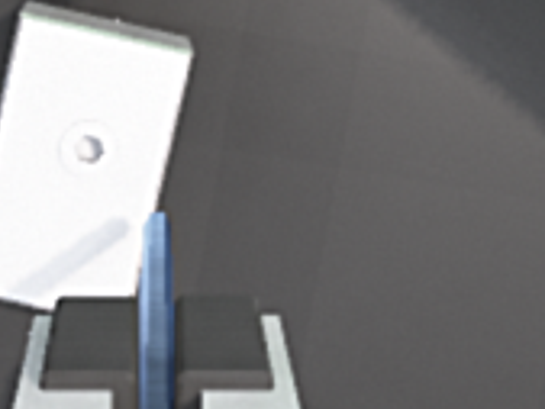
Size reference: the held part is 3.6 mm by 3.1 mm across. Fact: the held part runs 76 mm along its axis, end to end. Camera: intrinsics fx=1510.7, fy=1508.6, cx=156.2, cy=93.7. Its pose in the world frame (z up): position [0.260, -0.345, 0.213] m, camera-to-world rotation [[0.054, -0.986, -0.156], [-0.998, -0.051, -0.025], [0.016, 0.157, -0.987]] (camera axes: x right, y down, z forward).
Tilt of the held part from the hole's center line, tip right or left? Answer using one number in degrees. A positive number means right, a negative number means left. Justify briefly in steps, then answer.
Tip at (156, 224)
50 mm back along its center line: (156, 375)
If it were straight, that would be at (165, 352)
The difference has a component of 8.7 px left
At about 10.6 px/mm, that's 8.7 / 10.6 = 0.8 mm
Its back end leans asin(0.8 / 50) = 1° that way, so its tip points right
Answer: 1

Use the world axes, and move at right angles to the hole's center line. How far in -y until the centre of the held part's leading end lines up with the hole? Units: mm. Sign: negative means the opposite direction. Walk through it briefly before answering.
Move right ≈ -8.7 mm, along [0.05, -1.00, 0.00]
Move down in the image ≈ -7.8 mm, along [-1.00, -0.05, 0.00]
y: -8.7 × -1.0 + -7.8 × -0.05 = 9.1 mm
Answer: -9.1

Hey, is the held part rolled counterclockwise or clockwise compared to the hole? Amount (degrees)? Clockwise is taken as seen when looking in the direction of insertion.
Hard to tell from this view: somewhere between 1 deg clockwise and 28 deg counterclockwise. I'd look again from closer, or from another side.

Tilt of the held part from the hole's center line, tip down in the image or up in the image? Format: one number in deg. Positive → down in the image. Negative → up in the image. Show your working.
Tip at (156, 224)
50 mm back along its center line: (156, 375)
If it were straight, that would be at (165, 352)
The difference has a component of 22.8 px down in the image
At about 10.16 px/mm, that's 22.8 / 10.16 = 2.2 mm
Its back end leans asin(2.2 / 50) = 3° that way, so its tip points up in the image
Answer: -3

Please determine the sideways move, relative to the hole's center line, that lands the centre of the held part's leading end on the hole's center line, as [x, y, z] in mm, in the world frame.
[7.3, 9.2, 0.0]

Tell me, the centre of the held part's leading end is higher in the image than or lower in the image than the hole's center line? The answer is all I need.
lower

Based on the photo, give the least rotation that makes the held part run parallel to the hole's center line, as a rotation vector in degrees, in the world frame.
[1, 3, 0]
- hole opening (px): (89, 149)
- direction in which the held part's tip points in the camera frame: [0.00, -0.20, 0.98]
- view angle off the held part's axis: 17 deg
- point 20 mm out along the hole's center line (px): (84, 181)

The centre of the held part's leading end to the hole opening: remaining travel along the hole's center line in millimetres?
Hard to tell from nearly end-on: roughly 0 to 19 mm. A look from the side would settle it.
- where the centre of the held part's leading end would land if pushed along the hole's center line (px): (155, 206)
